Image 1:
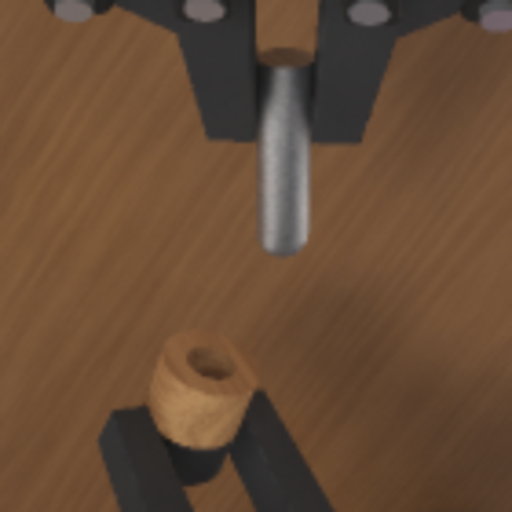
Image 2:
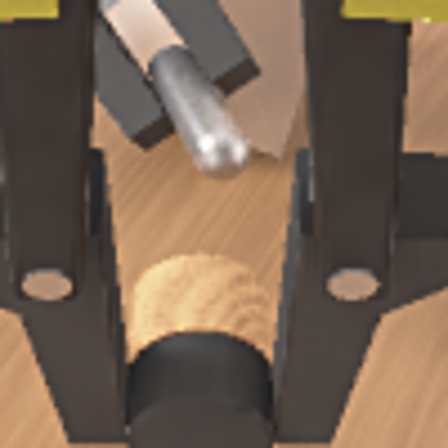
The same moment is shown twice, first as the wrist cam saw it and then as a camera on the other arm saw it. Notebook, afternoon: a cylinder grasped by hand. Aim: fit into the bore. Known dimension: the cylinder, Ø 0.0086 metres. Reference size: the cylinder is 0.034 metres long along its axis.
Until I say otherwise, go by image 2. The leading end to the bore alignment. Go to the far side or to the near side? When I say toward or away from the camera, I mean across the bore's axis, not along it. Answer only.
far side
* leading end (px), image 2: (229, 167)
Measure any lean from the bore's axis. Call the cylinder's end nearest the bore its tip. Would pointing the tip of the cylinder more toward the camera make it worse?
Yes
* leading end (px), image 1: (281, 253)
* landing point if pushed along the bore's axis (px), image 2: (233, 291)
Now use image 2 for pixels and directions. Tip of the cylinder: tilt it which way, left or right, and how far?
15° to the left
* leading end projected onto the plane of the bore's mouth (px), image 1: (236, 367)
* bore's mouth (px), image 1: (211, 362)
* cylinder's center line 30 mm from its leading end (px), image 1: (285, 84)
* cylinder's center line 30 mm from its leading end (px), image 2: (179, 78)
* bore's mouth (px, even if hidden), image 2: (200, 302)
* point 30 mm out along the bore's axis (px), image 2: (200, 159)
